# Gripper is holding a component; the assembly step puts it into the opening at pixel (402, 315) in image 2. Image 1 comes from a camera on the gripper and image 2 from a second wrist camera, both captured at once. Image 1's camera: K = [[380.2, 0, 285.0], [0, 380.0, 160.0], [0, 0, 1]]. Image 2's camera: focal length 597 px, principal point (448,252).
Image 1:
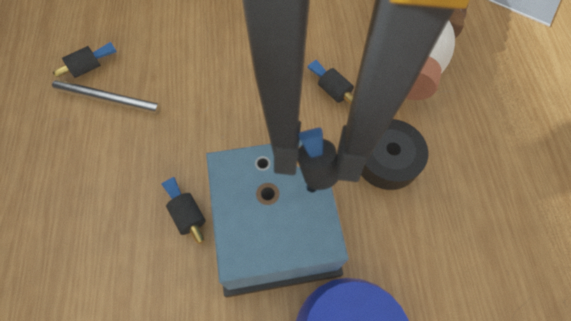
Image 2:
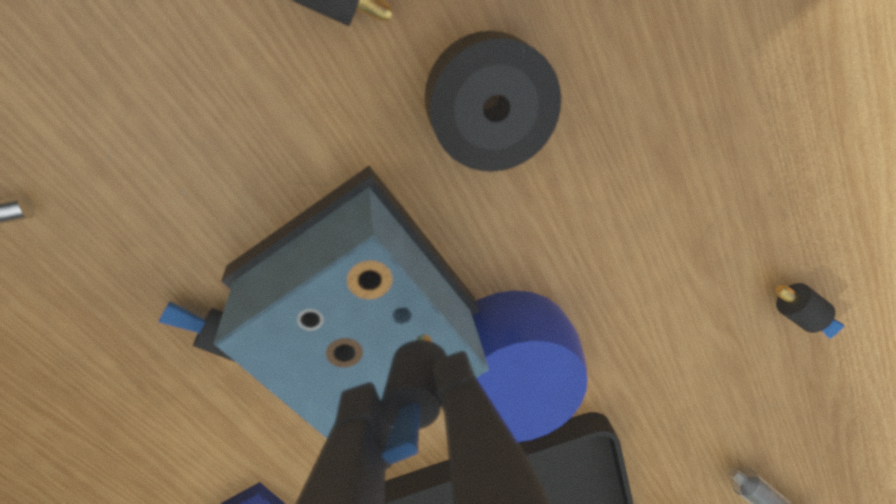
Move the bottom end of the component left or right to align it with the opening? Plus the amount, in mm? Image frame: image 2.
Left, 5 mm

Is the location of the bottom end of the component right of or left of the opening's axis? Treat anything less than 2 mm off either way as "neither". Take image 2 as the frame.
Right

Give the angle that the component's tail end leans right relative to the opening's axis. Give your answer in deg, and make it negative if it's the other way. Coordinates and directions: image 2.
-14

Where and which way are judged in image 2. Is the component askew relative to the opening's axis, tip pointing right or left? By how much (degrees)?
Right, 14°

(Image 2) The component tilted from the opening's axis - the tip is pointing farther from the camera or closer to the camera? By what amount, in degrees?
Farther, 2°

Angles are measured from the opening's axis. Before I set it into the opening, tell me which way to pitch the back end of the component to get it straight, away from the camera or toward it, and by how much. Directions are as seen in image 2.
Away from the camera by 2°

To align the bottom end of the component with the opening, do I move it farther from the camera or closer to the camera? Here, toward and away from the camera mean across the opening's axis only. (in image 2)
Closer

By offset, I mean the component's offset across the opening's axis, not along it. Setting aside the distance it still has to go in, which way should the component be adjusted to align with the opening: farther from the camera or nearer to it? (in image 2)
Nearer
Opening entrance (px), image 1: (312,186)
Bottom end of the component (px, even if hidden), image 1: (324,185)
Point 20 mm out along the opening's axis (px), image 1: (316,170)
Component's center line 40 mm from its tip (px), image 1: (311,136)
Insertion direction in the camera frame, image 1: [-0.02, 0.41, 0.91]
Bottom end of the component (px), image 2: (424,339)
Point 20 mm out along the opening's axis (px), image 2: (408,358)
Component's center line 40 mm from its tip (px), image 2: (401,446)
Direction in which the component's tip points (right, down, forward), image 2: [0.10, -0.48, 0.87]
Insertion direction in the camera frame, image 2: [-0.15, -0.48, 0.86]
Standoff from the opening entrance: 11 mm
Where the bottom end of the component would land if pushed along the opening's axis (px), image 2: (420,317)
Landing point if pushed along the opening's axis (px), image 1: (322,193)
